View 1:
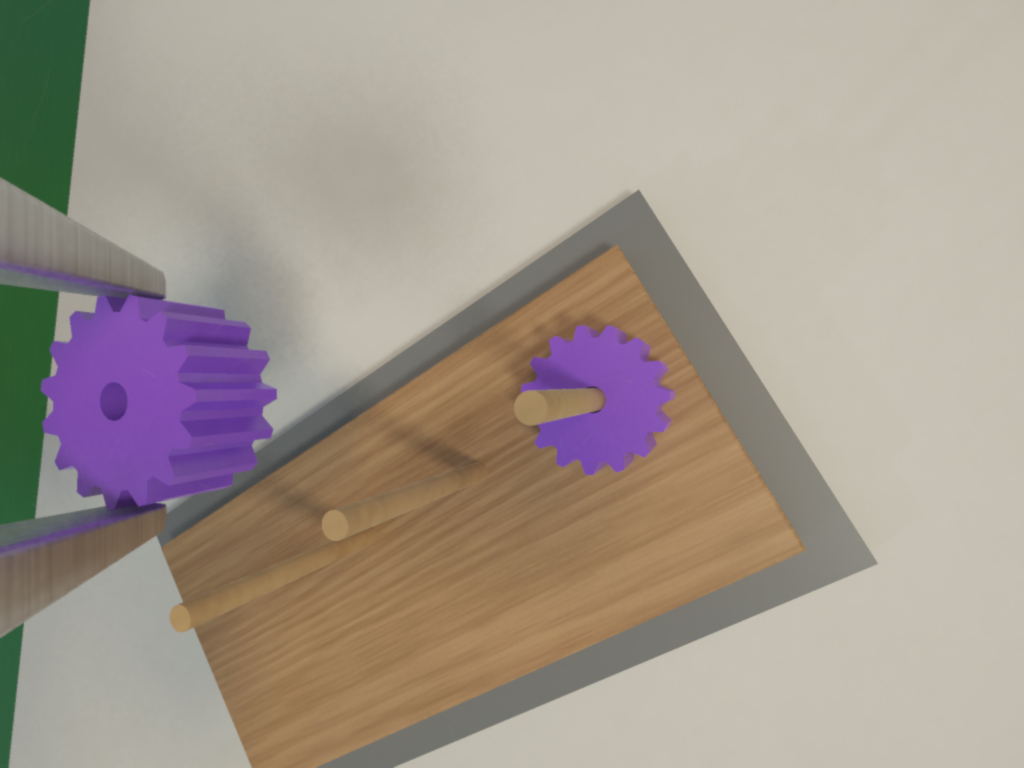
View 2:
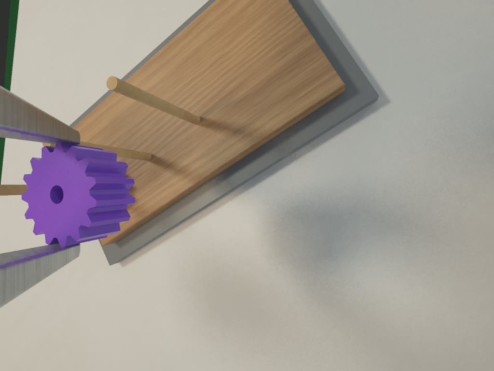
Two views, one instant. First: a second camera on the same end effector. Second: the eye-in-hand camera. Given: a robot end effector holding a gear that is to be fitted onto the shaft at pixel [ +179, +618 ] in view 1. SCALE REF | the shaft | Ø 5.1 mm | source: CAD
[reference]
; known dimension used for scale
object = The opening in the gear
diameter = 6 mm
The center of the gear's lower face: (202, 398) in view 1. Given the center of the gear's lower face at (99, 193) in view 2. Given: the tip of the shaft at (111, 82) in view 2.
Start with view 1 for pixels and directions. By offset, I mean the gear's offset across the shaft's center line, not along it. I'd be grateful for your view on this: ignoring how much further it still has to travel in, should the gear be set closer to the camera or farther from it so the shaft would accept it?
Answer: farther
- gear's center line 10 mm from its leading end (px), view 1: (151, 400)
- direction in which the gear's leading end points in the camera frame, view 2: [0.33, 0.00, 0.94]
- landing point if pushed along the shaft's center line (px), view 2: (99, 193)
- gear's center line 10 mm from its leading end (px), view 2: (75, 194)
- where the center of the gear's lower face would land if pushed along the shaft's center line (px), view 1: (203, 398)
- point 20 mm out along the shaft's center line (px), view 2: (58, 59)
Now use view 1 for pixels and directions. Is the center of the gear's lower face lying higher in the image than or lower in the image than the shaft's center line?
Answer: higher
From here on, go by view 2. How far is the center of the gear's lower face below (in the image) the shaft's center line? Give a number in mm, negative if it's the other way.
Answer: +40.7
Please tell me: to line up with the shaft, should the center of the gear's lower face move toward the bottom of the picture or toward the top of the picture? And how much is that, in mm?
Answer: up, 40.7 mm
